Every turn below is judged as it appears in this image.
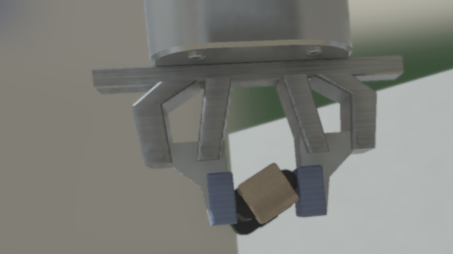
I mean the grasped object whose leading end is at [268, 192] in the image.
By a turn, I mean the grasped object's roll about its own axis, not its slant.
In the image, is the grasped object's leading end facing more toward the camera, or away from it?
Toward
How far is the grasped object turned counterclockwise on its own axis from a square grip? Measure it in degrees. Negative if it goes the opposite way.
+29
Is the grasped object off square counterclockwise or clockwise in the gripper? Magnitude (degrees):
Counterclockwise, 29°
